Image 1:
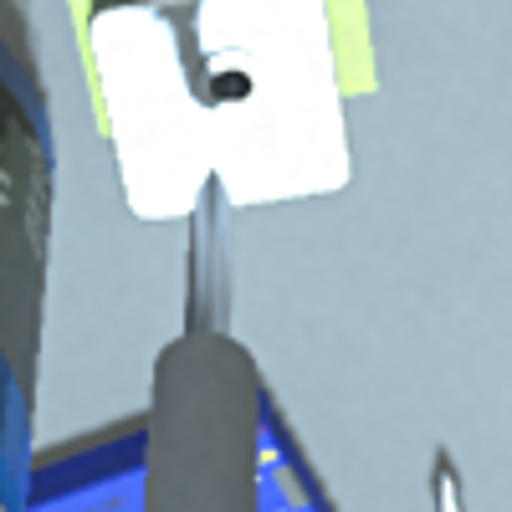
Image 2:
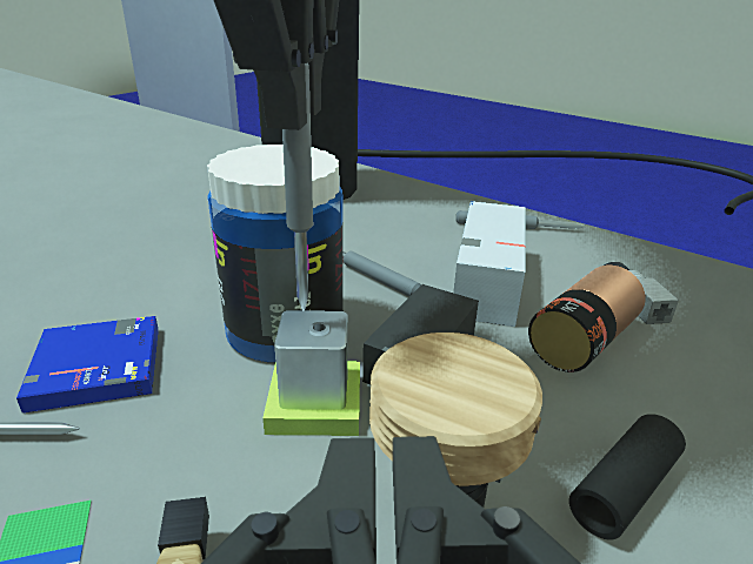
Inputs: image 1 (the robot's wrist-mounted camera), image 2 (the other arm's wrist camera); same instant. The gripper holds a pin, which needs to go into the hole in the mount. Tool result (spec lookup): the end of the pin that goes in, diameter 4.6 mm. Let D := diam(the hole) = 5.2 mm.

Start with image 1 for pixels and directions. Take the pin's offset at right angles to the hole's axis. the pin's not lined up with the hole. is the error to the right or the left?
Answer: to the left
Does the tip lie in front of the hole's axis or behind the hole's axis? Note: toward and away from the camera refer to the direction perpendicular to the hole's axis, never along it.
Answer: Behind
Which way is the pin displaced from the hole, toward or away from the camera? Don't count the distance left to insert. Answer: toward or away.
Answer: away
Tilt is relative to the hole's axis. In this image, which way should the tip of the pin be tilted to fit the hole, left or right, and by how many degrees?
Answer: Left, 3 degrees
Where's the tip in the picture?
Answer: (213, 165)
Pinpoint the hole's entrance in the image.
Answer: (232, 85)
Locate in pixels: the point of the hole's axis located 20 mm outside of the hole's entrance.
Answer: (240, 180)
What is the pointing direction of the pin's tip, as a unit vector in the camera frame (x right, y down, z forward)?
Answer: [0.05, -0.53, 0.84]
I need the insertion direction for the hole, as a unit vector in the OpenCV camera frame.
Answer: [-0.01, -0.53, 0.85]
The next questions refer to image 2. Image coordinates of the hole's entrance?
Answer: (319, 327)
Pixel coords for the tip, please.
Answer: (303, 310)
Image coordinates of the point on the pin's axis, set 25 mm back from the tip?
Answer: (301, 253)
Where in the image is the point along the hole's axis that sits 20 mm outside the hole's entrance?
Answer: (317, 284)
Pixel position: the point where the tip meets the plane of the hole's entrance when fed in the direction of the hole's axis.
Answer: (303, 322)
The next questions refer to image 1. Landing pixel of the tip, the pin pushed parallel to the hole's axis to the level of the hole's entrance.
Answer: (212, 139)
